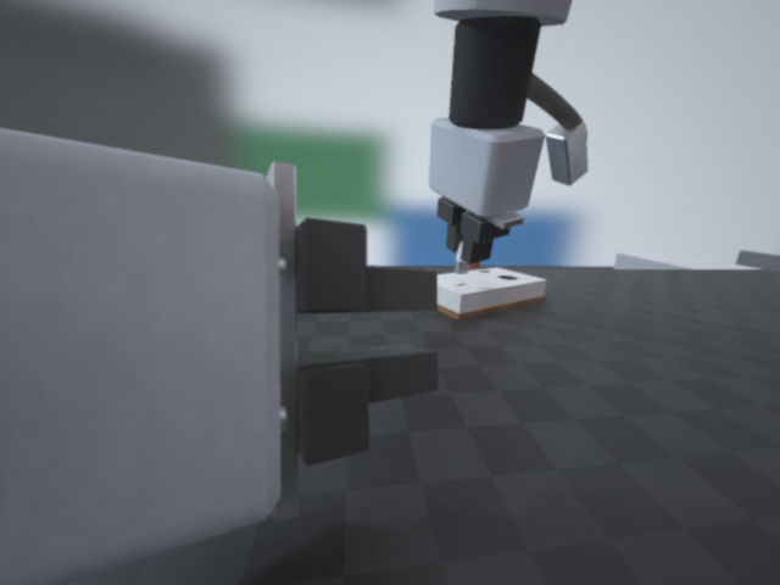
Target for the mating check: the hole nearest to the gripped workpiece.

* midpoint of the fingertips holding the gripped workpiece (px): (467, 253)
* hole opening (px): (461, 284)

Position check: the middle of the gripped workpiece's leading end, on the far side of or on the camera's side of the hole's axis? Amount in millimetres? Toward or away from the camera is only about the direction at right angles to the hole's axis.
Hard to tell from this view: probably between 22 mm to the camera's side and 2 mm to the camera's side. A closer look or another angle would help.
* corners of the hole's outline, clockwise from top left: (454, 284), (464, 283), (468, 284), (458, 286)
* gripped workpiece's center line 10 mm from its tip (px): (463, 263)
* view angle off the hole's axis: 76 deg

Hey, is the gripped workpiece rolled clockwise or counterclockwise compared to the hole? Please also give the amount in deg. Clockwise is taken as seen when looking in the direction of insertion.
Can't tell exactly from this view: probably between 34 deg clockwise and 8 deg counterclockwise. A closer look or another angle would help.
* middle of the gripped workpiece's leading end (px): (460, 273)
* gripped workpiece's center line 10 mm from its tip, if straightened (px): (461, 262)
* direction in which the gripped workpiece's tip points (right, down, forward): [-0.18, 0.89, 0.43]
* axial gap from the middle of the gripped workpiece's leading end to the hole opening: 12 mm
